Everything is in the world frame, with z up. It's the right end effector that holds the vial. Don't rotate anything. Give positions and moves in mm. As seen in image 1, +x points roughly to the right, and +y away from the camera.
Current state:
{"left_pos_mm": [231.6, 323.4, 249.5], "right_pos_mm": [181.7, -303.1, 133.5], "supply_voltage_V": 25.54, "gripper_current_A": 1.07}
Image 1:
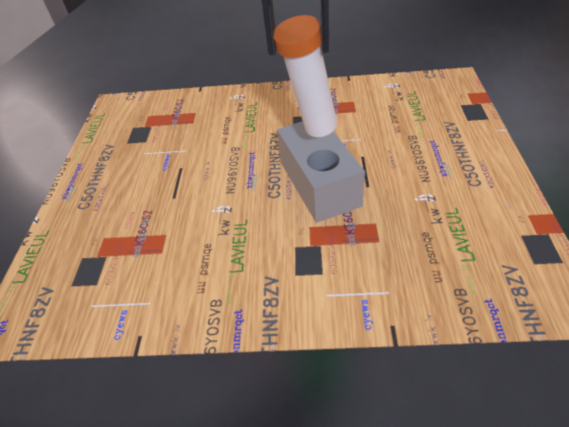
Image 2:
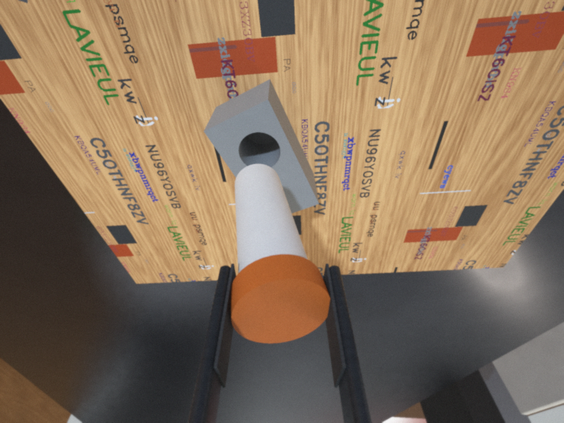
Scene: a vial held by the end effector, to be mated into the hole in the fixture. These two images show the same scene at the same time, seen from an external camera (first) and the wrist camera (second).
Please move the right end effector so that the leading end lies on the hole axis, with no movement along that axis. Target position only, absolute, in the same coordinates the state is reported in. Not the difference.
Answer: [182.3, -304.7, 133.5]
